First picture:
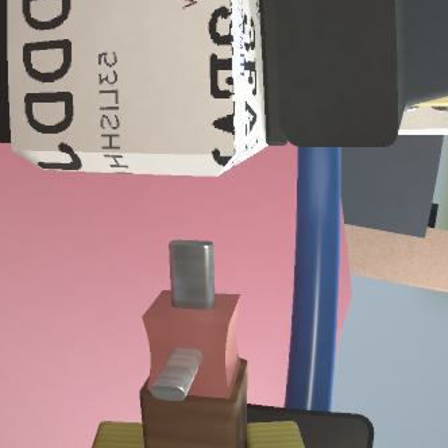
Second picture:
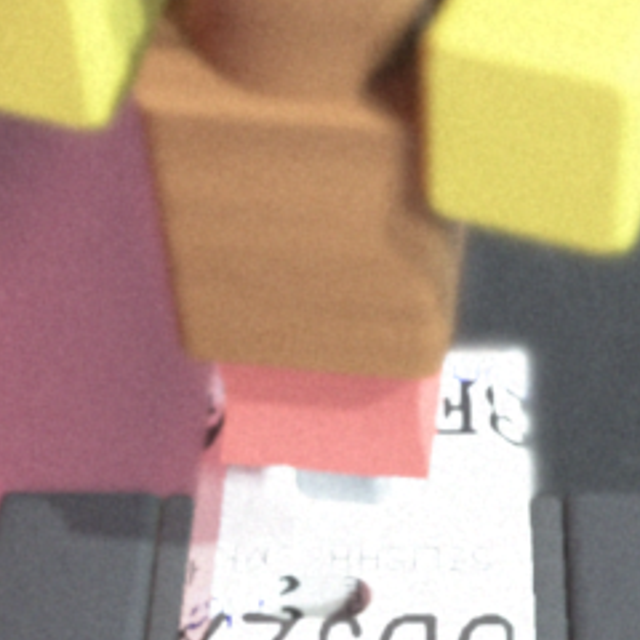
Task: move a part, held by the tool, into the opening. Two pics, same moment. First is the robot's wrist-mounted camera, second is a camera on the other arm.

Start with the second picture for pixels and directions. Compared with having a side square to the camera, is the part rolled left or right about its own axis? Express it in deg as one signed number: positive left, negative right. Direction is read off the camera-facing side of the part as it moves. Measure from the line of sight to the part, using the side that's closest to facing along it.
12
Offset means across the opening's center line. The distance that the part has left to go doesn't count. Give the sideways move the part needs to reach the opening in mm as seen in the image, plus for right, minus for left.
-1.8 mm
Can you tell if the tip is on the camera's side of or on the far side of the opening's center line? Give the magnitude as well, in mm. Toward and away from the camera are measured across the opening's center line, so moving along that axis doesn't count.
camera's side, 0.3 mm
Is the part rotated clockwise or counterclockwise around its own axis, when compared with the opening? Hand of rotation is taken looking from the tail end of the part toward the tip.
clockwise
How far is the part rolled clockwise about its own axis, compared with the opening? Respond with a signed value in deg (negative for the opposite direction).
6
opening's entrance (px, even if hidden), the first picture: (171, 148)
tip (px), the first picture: (191, 242)
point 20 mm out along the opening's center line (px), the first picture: (178, 322)
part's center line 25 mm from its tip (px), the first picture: (197, 429)
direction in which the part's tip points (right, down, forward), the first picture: [-0.03, -1.00, -0.08]
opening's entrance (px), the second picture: (317, 593)
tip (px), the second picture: (344, 487)
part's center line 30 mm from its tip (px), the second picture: (312, 37)
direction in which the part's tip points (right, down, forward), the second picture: [0.01, 0.73, 0.68]
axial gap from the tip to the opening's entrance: 10.2 mm
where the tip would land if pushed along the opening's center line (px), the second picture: (352, 594)
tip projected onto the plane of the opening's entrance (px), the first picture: (188, 148)
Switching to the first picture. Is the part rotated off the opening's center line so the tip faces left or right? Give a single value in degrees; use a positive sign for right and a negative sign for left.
0
